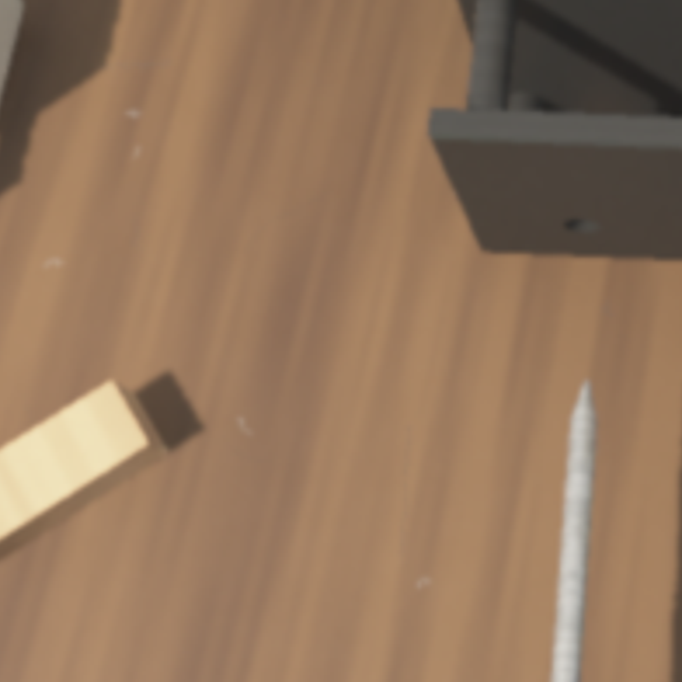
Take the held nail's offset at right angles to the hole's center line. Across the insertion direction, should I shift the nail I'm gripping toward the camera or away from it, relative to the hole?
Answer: I should shift it away from the camera.
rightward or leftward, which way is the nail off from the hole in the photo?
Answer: rightward
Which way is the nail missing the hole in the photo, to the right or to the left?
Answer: It's missing it to the right.
